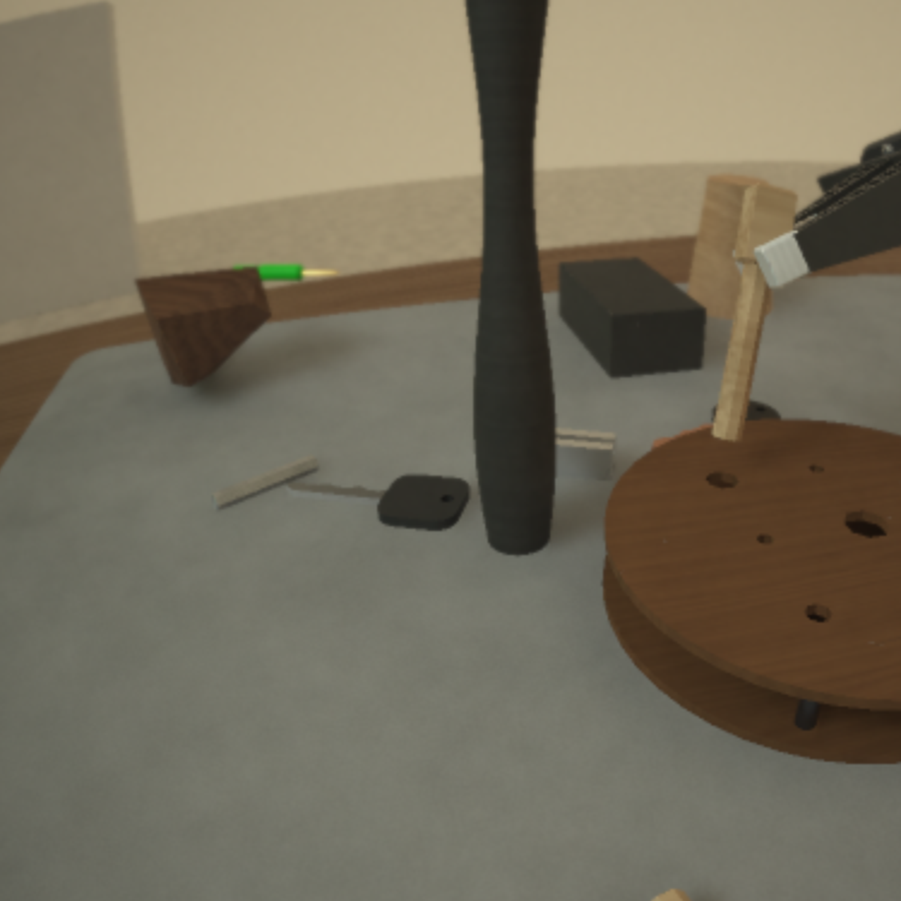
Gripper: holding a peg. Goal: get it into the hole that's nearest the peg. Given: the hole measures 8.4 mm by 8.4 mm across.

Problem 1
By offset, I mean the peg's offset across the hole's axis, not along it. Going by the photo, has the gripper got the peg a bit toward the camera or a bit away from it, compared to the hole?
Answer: A bit away from the camera, 2.8 mm.
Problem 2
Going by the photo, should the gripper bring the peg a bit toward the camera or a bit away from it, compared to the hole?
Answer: A bit toward the camera, 2.8 mm.
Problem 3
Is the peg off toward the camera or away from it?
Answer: away
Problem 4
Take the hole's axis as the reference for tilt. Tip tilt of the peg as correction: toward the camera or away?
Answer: As correction, the tip should be tilted 20° away from the camera.
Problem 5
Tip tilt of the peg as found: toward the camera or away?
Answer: As found, the tip is tilted 20° toward the camera.
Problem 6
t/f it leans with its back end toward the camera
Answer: false
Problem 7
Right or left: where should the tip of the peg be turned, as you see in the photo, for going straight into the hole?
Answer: right
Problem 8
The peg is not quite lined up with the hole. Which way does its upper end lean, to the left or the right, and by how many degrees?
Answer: To the right, 5°
